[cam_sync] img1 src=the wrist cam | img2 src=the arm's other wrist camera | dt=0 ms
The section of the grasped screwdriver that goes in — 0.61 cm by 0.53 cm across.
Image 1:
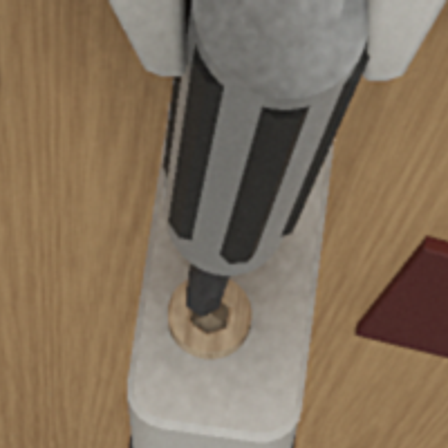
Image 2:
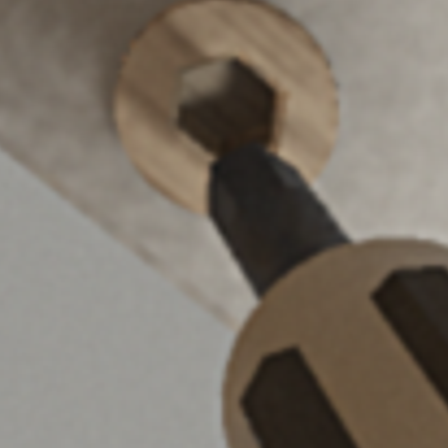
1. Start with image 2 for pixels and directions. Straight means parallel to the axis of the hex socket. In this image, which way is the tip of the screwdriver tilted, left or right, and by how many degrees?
Left, 10 degrees
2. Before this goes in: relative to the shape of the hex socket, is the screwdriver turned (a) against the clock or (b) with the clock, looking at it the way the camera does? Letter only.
a
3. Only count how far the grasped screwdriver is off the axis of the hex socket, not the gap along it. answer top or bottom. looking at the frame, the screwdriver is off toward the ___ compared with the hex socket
bottom
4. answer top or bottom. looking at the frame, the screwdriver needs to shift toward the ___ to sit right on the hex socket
top
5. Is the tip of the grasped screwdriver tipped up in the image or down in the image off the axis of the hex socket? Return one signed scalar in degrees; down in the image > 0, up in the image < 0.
-3
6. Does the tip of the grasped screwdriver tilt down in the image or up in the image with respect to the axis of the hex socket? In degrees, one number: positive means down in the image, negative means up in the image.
-3
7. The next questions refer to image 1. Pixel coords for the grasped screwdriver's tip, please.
[202, 298]
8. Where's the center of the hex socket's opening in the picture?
[209, 312]
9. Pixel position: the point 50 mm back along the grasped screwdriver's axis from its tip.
[238, 166]
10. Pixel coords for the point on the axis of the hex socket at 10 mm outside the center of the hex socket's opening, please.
[211, 283]
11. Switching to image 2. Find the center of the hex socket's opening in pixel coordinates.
[228, 111]
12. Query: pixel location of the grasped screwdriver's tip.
[250, 187]
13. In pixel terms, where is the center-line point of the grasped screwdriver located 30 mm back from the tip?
[361, 356]
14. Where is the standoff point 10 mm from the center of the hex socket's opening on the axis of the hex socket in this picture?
[226, 147]
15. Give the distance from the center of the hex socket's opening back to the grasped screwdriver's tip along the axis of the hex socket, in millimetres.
9.7 mm
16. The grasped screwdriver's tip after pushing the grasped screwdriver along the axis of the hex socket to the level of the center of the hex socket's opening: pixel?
[250, 151]
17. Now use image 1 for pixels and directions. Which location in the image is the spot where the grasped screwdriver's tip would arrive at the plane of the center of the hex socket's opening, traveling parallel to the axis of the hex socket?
[201, 326]
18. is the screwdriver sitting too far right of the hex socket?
no
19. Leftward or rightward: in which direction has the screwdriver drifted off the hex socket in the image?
Leftward
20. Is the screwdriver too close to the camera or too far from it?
Too close
